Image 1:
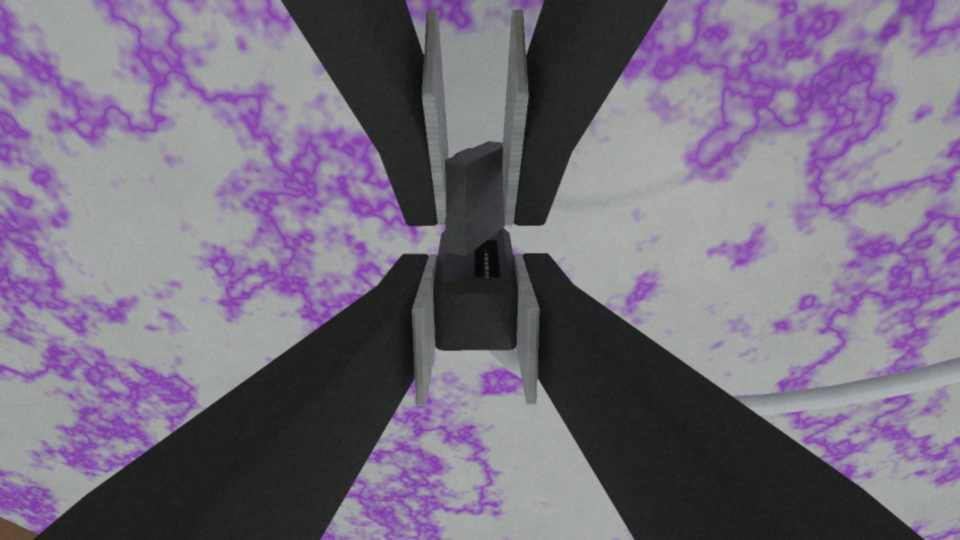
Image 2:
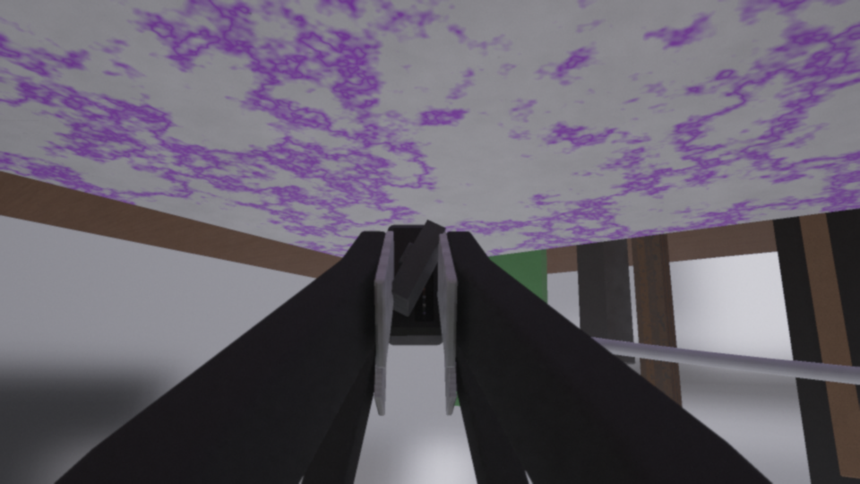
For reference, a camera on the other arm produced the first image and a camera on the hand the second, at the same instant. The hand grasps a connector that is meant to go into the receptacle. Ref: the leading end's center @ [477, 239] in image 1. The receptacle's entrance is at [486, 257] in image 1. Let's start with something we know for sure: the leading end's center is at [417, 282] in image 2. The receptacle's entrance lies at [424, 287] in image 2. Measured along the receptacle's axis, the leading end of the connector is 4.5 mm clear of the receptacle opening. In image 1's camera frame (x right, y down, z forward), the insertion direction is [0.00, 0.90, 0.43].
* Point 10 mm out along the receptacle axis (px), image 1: [486, 216]
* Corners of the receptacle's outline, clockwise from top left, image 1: [474, 239], [497, 239], [500, 277], [474, 277]
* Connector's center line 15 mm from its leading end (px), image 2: [417, 264]
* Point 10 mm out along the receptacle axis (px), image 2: [424, 276]
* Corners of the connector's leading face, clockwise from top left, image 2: [425, 250], [440, 257], [408, 317], [392, 309]
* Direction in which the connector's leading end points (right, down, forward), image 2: [-0.03, 0.40, 0.92]
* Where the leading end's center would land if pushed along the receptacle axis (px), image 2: [417, 287]
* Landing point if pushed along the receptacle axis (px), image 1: [477, 257]
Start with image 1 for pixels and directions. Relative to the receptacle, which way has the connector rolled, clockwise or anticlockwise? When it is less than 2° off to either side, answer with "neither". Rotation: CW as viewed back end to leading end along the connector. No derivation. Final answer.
Clockwise
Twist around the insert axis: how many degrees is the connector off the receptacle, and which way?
27°, clockwise
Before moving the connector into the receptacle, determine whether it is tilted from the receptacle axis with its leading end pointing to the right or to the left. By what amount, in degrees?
0°
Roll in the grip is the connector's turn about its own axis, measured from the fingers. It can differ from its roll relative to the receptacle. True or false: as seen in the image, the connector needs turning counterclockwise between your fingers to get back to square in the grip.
True
